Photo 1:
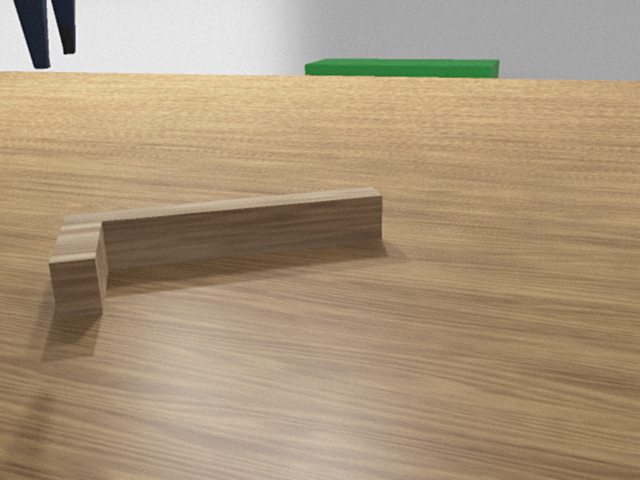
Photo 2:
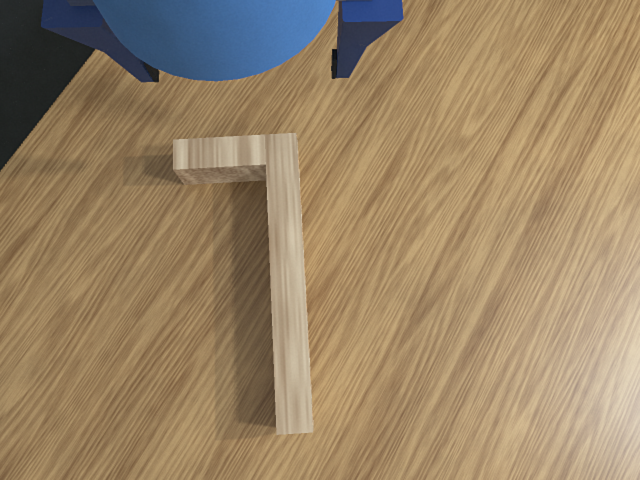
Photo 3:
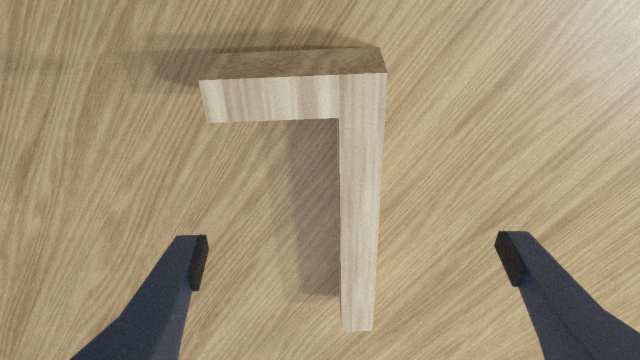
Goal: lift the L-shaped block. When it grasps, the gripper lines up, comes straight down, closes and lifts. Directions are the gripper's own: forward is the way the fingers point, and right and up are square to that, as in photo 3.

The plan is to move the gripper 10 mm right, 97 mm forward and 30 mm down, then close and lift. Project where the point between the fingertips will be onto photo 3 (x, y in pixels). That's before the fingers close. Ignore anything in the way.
(356, 137)

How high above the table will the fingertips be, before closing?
9 mm

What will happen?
It's held firmly, and lifts cleanly.
